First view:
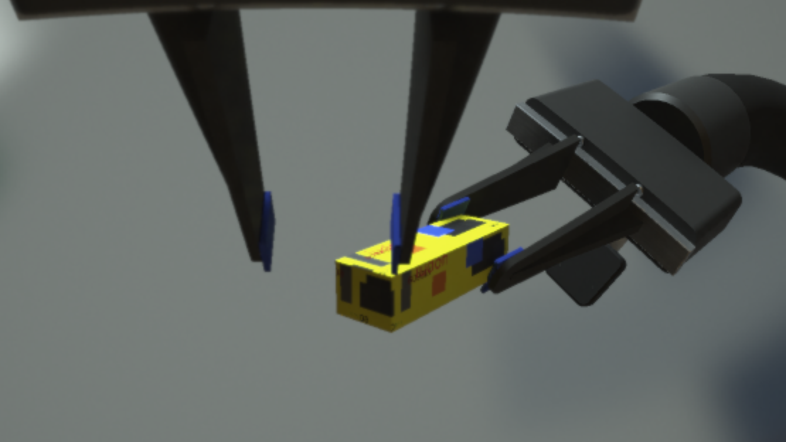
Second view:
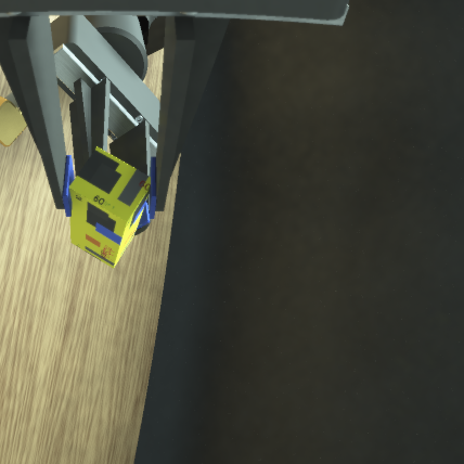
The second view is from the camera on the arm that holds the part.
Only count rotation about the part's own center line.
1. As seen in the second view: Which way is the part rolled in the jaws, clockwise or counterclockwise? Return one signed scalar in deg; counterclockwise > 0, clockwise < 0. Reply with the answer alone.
-29.5
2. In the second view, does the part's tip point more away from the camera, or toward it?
Away
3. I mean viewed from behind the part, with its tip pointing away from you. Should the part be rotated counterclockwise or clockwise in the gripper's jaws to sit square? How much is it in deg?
29.5 deg counterclockwise
